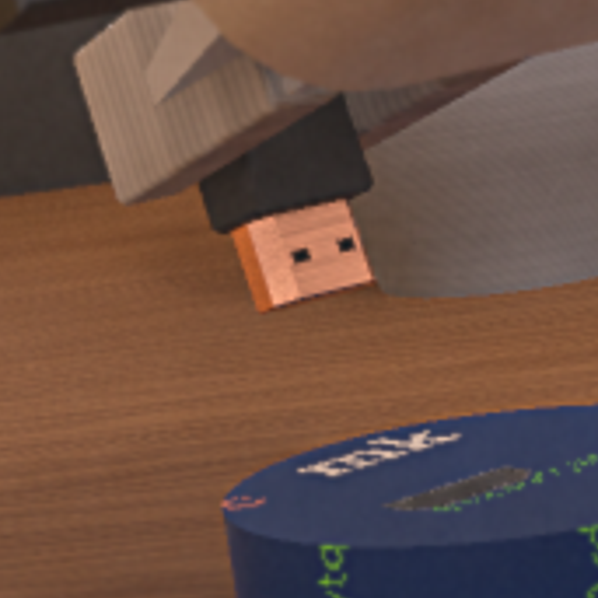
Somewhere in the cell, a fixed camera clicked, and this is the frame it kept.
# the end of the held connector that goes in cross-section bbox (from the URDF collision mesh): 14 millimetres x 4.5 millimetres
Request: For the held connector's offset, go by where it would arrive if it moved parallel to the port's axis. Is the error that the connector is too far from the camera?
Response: Yes

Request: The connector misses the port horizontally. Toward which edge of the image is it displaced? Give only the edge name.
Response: left

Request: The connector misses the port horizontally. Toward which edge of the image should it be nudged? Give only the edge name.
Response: right

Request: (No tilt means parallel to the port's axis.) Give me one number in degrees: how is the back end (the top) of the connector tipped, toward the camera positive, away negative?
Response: -12°

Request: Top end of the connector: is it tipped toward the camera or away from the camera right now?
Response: away

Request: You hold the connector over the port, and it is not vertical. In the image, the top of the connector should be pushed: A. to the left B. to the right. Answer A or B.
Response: B

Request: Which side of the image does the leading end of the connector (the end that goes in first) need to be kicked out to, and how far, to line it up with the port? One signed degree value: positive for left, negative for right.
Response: 10°
